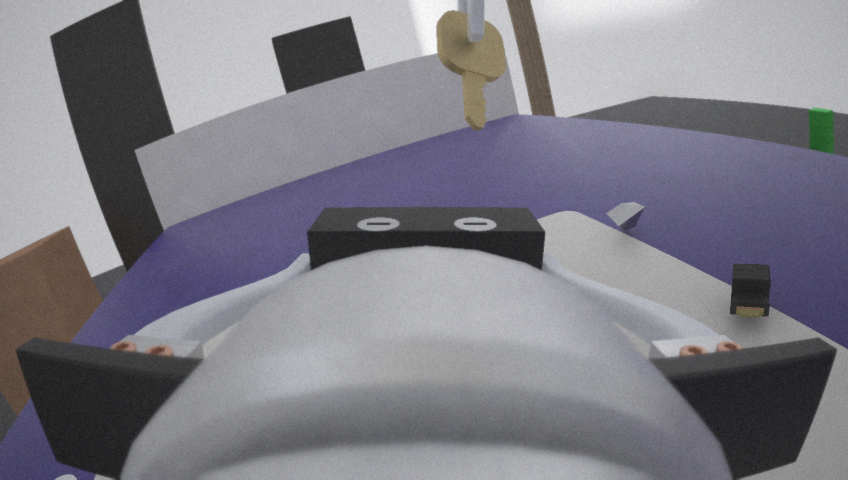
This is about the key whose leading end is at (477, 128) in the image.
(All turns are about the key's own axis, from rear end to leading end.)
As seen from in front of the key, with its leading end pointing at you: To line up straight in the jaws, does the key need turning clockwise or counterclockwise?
Counterclockwise

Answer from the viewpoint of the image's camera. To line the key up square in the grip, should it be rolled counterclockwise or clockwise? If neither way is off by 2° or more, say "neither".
Counterclockwise

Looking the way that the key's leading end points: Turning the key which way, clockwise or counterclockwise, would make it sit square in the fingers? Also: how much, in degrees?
17° clockwise

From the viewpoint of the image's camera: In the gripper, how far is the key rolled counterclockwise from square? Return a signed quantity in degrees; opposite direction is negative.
-17
